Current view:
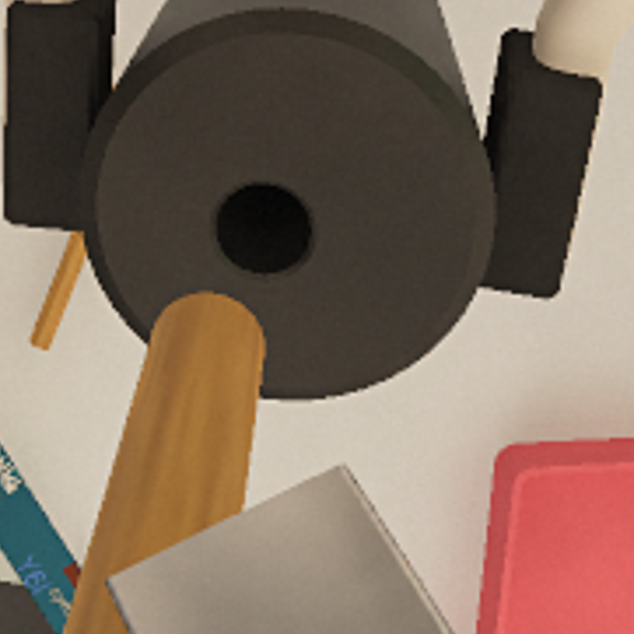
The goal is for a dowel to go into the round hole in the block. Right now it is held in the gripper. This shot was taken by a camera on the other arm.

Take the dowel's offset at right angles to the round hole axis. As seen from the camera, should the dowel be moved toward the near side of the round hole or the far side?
far
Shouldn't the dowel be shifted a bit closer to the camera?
No
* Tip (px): (207,345)
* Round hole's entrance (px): (262,231)
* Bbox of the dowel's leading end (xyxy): [151, 292, 264, 397]
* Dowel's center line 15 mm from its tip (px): (179,480)
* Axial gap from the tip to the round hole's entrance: 2.4 cm
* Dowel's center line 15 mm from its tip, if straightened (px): (178,479)
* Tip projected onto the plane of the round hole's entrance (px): (238,205)
